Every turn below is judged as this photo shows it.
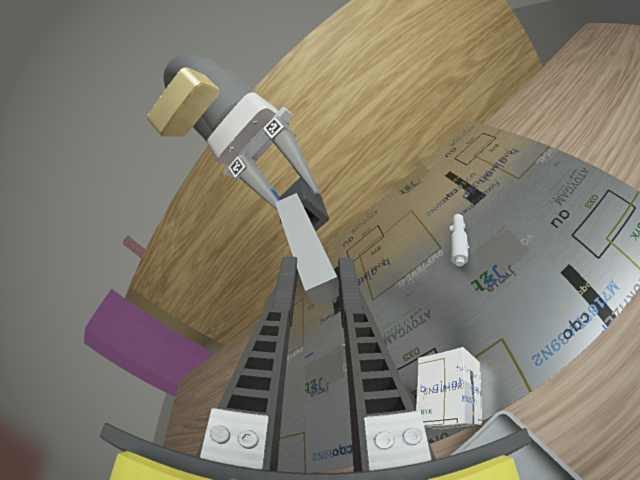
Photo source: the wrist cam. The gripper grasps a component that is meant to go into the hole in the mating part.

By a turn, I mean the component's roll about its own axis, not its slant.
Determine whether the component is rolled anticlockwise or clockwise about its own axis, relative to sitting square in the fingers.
anticlockwise
